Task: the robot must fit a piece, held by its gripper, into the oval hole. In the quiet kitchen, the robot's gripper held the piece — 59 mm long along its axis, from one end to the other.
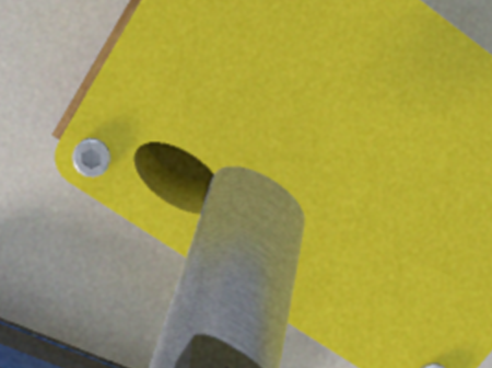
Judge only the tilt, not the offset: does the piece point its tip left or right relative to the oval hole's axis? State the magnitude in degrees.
right, 10°
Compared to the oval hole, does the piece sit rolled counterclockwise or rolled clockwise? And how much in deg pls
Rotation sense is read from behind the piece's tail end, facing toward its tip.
counterclockwise, 1°
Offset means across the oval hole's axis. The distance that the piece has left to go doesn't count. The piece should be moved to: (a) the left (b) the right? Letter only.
a
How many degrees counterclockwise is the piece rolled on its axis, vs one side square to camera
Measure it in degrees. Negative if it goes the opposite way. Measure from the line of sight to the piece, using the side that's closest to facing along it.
-21
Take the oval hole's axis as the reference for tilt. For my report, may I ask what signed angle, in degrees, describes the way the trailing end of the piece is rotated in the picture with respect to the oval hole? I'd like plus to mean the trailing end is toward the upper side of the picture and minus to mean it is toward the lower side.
-15°
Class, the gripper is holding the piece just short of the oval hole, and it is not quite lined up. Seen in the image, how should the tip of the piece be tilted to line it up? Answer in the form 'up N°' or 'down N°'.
down 15°
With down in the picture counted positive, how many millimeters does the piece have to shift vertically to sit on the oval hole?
-1.0 mm
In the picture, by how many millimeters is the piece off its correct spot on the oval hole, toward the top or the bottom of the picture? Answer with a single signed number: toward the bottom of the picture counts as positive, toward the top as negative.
+1.0 mm
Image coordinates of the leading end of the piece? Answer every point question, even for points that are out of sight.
x=259, y=200
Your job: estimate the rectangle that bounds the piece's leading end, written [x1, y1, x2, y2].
[216, 167, 302, 232]
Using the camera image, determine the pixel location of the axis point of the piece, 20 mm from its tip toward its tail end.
x=241, y=271
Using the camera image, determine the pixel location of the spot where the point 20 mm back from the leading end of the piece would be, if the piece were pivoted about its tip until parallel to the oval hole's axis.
x=268, y=236
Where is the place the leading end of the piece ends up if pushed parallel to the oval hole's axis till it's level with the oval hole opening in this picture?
x=255, y=184
